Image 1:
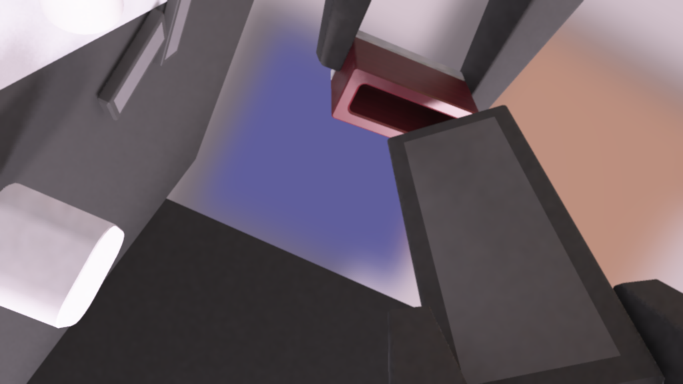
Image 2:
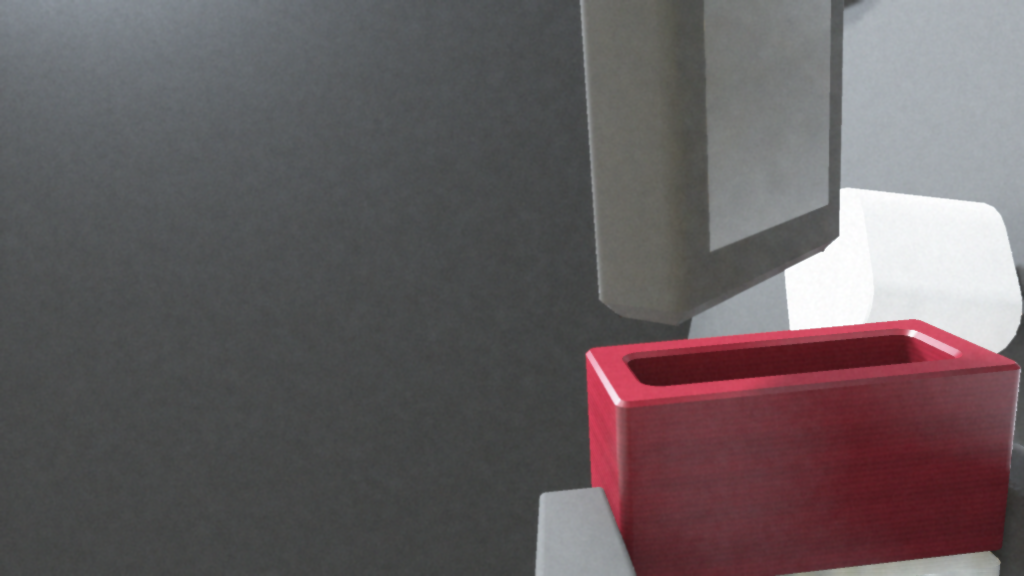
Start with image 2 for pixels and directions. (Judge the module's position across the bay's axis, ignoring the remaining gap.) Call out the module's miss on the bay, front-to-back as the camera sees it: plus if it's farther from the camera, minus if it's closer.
-7.1 mm
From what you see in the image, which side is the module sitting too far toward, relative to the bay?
The left
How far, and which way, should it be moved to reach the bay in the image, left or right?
4.7 mm right
